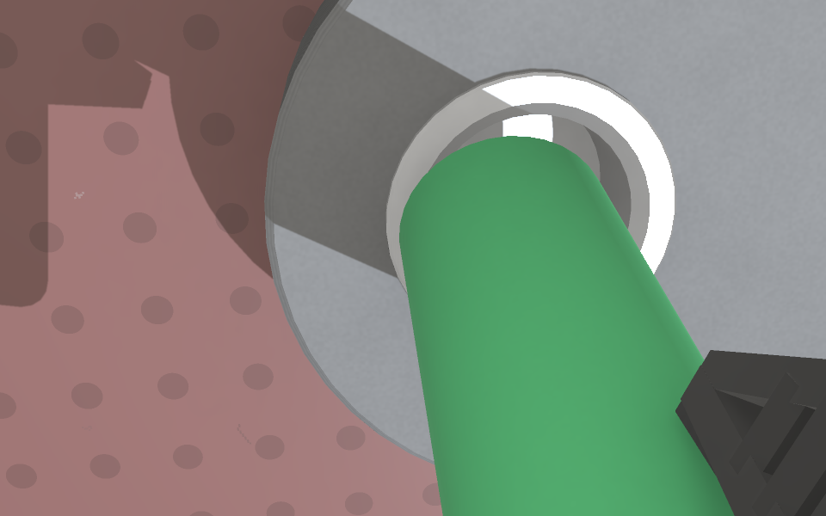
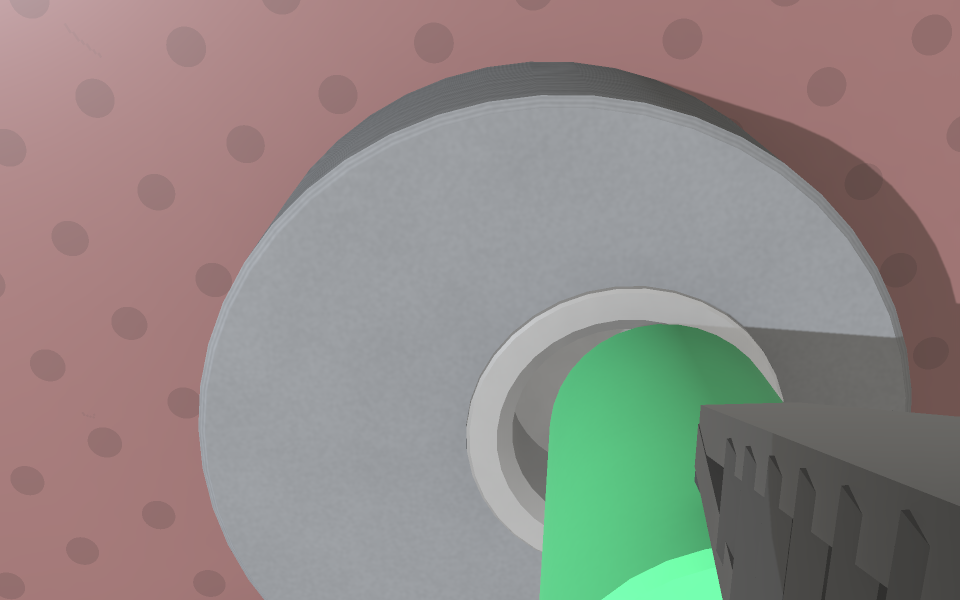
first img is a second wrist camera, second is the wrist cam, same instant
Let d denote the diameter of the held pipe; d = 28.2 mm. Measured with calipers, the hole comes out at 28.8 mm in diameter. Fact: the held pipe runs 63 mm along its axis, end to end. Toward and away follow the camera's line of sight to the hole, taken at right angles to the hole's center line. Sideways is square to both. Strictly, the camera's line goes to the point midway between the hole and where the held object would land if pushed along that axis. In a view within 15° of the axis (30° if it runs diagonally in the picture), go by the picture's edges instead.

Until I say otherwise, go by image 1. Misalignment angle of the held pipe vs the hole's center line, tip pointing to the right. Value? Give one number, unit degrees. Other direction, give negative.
+5
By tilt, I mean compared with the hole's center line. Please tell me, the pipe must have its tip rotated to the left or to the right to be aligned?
To the left.
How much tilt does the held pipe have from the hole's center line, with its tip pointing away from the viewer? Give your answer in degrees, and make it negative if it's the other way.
-10
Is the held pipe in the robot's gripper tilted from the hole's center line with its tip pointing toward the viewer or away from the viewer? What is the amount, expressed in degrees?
Toward, 10°
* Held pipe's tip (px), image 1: (503, 231)
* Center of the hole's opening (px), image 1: (533, 221)
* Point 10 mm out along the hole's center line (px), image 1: (551, 247)
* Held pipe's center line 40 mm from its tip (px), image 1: (581, 451)
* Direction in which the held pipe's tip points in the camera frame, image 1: [-0.10, -0.55, 0.83]
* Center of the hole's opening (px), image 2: (625, 439)
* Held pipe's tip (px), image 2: (663, 435)
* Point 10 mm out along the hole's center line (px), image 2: (637, 480)
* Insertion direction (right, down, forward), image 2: [0.00, -0.36, 0.93]
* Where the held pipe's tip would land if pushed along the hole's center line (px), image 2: (659, 424)
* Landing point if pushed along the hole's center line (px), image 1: (499, 224)
